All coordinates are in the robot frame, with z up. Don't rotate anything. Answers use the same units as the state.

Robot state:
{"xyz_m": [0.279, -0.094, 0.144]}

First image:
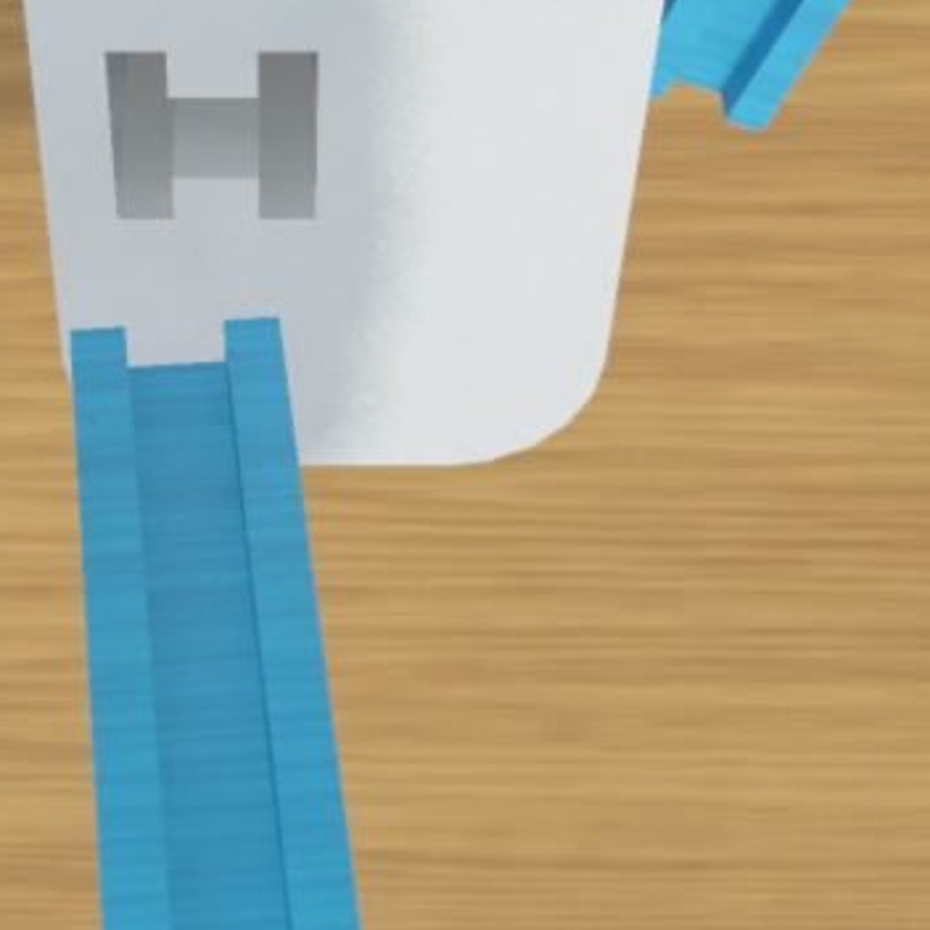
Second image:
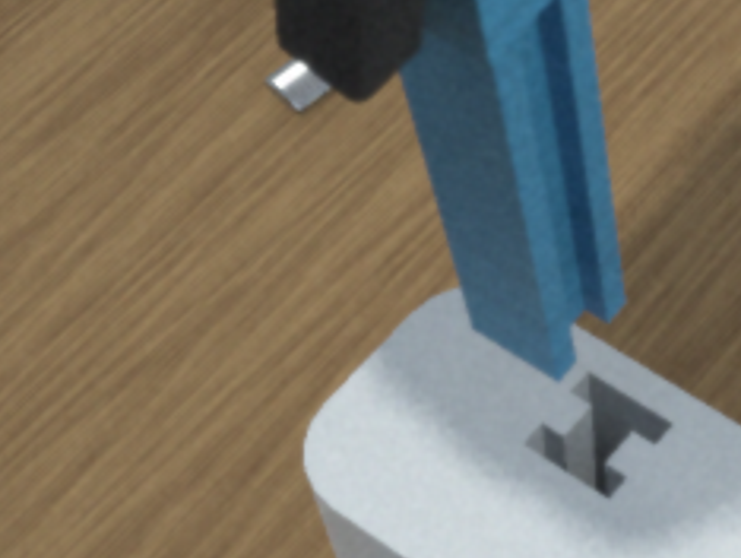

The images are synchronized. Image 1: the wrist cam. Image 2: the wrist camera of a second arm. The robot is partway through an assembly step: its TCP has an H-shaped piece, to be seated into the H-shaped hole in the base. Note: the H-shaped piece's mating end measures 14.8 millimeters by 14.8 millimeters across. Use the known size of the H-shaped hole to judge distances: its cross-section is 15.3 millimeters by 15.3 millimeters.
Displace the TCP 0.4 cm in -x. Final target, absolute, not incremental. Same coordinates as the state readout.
[0.275, -0.094, 0.144]
